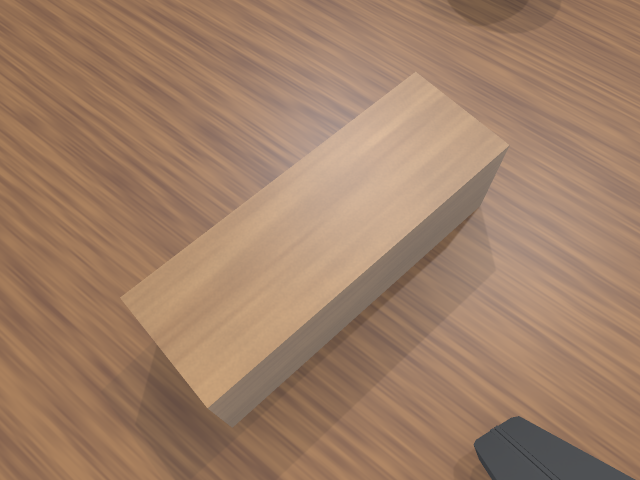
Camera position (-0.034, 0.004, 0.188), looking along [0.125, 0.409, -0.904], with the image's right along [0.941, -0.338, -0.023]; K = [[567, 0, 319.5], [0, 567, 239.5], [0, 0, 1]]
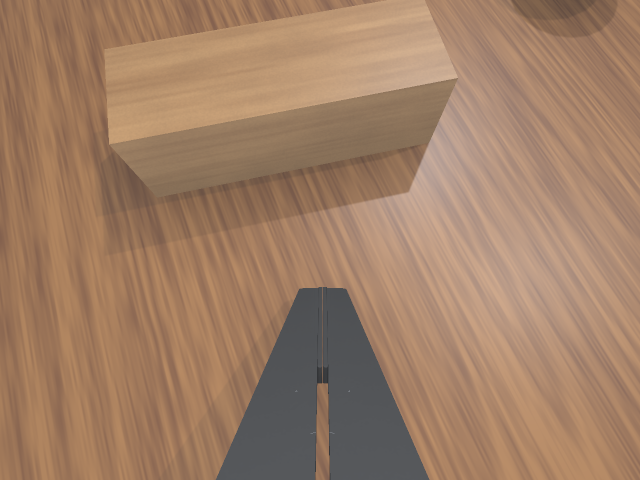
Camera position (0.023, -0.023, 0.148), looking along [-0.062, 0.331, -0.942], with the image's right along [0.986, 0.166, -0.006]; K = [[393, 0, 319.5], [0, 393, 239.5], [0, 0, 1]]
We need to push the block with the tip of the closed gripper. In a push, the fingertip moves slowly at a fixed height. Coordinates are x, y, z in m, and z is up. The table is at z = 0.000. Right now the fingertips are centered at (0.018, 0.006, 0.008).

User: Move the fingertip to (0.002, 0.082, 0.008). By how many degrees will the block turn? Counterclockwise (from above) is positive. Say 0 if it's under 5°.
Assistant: 16

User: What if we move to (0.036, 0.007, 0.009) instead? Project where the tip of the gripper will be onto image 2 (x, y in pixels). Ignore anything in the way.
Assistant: (373, 298)
